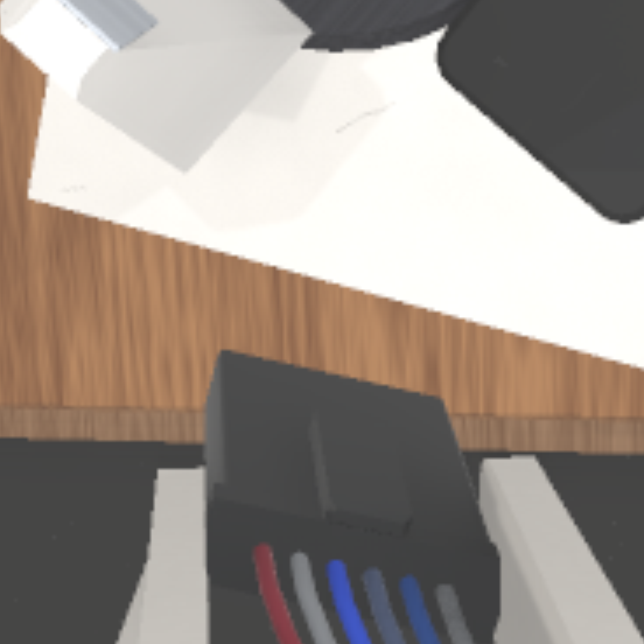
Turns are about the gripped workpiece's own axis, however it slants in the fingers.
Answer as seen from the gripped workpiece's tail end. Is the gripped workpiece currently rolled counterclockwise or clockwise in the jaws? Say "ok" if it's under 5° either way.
Clockwise
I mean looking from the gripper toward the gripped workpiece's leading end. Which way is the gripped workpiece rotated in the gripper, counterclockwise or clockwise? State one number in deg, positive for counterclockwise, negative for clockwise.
-15
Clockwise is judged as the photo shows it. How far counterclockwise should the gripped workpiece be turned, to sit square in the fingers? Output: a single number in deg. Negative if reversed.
15
